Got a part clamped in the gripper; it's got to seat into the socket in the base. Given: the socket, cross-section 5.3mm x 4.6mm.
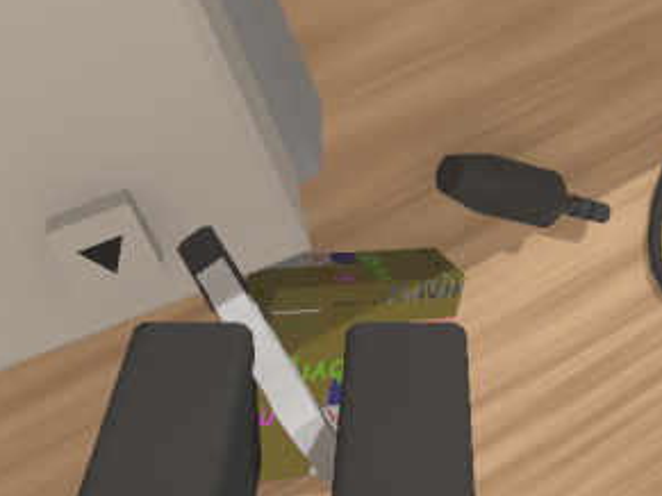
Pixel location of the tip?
(195, 238)
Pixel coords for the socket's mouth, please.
(105, 253)
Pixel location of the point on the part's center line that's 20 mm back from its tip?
(255, 338)
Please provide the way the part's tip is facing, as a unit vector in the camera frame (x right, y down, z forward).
[-0.45, -0.30, 0.84]
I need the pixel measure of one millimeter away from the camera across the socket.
7.4
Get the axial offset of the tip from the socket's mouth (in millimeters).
0.5
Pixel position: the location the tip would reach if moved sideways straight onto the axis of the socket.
(105, 256)
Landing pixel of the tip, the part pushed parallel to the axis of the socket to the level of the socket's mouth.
(195, 235)
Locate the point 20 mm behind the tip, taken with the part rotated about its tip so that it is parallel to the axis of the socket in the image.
(206, 367)
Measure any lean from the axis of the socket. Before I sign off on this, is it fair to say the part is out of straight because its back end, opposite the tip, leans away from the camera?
No
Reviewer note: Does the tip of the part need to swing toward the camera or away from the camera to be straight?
The tip needs to swing 7° toward the camera.
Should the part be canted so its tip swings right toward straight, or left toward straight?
Right
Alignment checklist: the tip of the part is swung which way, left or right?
left
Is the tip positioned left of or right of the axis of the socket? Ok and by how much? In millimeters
9.6 mm right
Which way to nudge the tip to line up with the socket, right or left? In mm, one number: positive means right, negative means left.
-9.6
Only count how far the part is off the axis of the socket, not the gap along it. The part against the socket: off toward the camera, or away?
toward the camera
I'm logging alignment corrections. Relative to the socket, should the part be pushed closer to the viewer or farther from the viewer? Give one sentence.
It should be pushed farther from the viewer.
